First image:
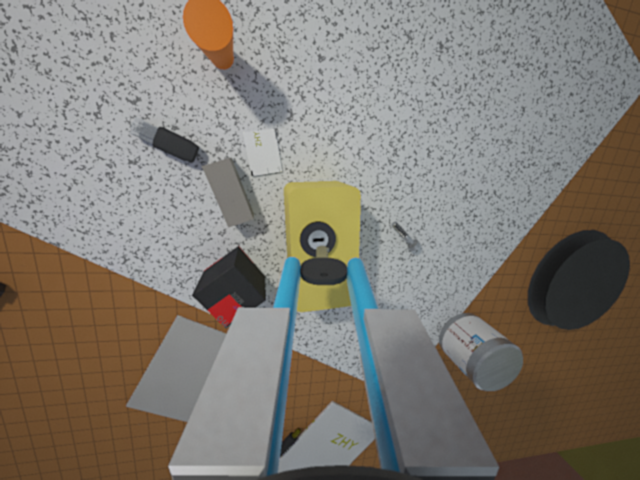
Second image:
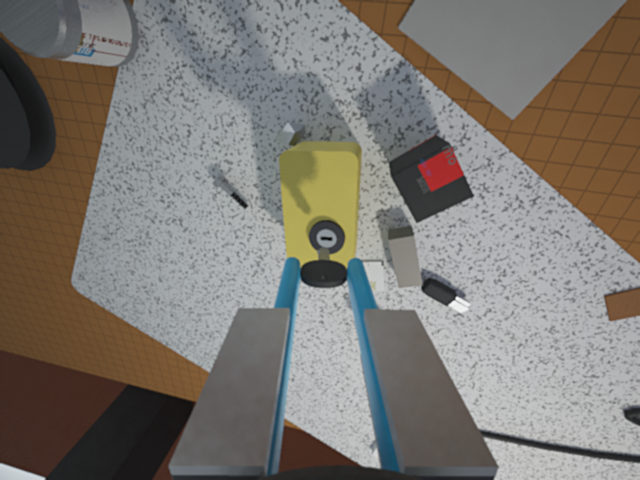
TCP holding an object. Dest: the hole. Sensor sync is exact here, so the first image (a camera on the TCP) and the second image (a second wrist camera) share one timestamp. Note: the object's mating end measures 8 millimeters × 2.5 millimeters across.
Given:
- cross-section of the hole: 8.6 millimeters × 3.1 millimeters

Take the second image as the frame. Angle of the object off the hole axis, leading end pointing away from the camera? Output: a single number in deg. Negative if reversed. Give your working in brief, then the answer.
If it were straight, the object would be seen about 31° from end-on
It's seen about 24° from end-on
Its tail end leans 31 - 24 = 7° towards the camera, so its leading end points away from the camera
Answer: 7
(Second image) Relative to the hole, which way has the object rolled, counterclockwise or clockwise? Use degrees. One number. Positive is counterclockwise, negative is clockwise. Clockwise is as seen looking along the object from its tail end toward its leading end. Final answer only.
-1
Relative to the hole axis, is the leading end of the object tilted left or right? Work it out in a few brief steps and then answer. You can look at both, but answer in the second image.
Leading end at x=322, y=249
30 mm back along its center line: x=323, y=271
If it were straight, that would be at x=313, y=274
The difference has a component of 8.7 px right
At about 1.8 px/mm, that's 8.7 / 1.8 = 4.8 mm
Its tail end leans asin(4.8 / 30) = 9° that way, so its leading end points left
Answer: left
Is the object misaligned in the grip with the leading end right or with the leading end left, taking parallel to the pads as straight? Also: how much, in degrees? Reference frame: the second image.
0°
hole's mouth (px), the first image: x=318, y=240
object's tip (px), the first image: x=322, y=247
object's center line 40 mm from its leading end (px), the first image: x=324, y=278
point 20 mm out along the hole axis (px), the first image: x=324, y=249
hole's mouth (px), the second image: x=326, y=238
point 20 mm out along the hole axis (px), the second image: x=321, y=252
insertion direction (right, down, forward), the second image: [0.19, -0.45, 0.87]
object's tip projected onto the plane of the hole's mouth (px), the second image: x=326, y=238
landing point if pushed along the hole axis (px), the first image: x=318, y=239
